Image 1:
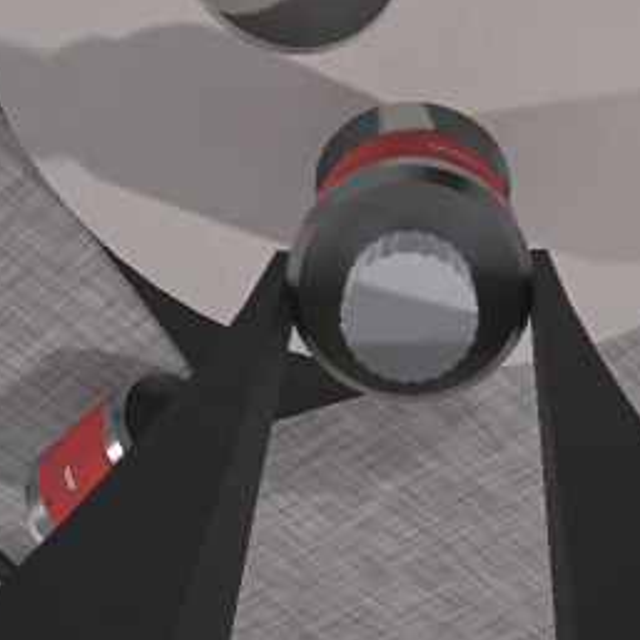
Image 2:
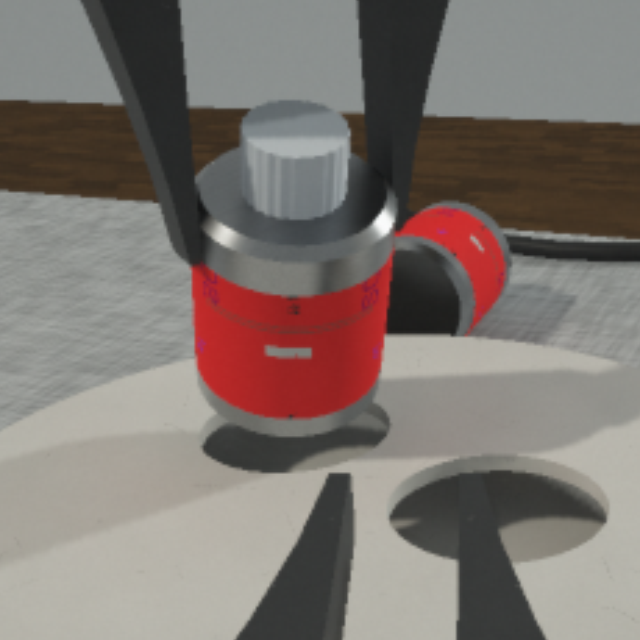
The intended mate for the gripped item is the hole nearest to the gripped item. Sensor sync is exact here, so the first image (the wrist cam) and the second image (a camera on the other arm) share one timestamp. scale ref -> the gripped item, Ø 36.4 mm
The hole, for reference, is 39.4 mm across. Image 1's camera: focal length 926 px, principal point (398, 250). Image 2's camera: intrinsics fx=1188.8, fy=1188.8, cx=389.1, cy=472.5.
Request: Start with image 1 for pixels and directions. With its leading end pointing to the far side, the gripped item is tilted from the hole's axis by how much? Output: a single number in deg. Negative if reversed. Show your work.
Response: If it were straight, the gripped item would be seen about 34° from end-on
It's seen about 13° from end-on
Its back end leans 34 - 13 = 21° to the near side, so its leading end points to the far side
Answer: +21
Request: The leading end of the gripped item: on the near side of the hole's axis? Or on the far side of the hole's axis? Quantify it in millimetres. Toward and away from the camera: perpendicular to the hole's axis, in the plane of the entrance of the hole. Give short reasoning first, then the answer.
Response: Image 1: leading end at (411, 221), hole at (412, 190)
Image 2: leading end at (288, 379), hole at (294, 428)
Let g be the gap along the axis, d the offset away from image 1's camera, and s the offset to the right in image 1
s ≈ 0.2 mm
In image 1 it looks 6.0 mm out along the axis: 0.53 g + 0.85 d = 6.0
In image 2 it looks 9.9 mm out along the axis: 0.91 g + 0.41 d - 0.11 s = 9.9
Solving: g = 10.7 mm, d = 0.4 mm
Answer: 0.4 mm to the far side
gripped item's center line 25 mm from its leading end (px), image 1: (411, 256)
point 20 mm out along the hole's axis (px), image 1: (410, 248)
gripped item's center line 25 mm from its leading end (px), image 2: (291, 280)
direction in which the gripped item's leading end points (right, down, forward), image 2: [-0.08, 0.68, 0.73]
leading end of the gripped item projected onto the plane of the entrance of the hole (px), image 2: (293, 427)
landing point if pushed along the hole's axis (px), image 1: (413, 192)
